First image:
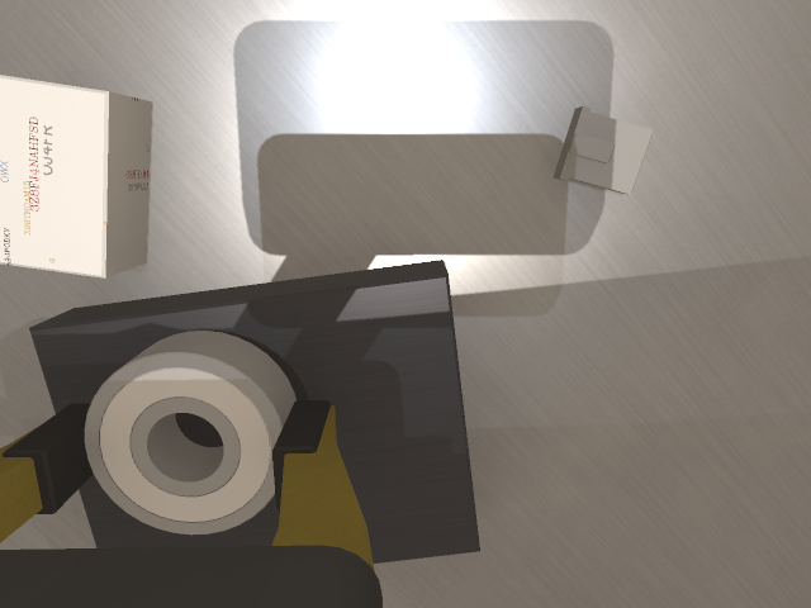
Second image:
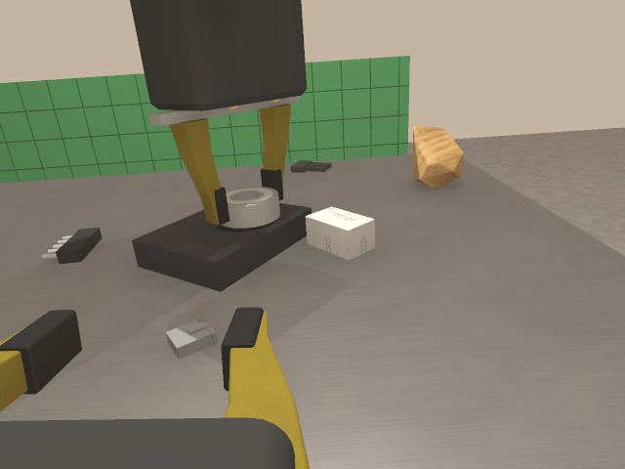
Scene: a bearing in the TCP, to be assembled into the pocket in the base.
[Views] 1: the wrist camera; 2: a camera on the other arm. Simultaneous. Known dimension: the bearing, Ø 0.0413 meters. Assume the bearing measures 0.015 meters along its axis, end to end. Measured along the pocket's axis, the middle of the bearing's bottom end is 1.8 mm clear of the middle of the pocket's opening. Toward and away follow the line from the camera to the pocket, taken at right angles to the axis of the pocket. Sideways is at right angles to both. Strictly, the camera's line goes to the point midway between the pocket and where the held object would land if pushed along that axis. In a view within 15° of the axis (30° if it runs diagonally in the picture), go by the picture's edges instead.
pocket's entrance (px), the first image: (220, 419)
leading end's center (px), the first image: (209, 416)
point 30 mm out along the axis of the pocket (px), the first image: (168, 492)
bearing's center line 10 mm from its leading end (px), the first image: (193, 437)
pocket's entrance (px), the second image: (246, 219)
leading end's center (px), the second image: (249, 216)
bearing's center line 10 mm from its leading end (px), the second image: (247, 202)
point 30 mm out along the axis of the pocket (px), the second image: (240, 175)
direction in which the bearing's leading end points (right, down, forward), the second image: [0.06, 0.92, 0.38]
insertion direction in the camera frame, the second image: [0.06, 0.92, 0.38]
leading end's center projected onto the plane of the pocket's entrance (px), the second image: (249, 219)
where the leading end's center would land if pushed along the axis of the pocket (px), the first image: (212, 413)

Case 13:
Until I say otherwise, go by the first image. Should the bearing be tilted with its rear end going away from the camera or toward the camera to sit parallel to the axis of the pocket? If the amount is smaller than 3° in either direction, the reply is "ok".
ok

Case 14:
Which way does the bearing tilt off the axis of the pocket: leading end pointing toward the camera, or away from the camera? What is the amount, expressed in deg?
0°
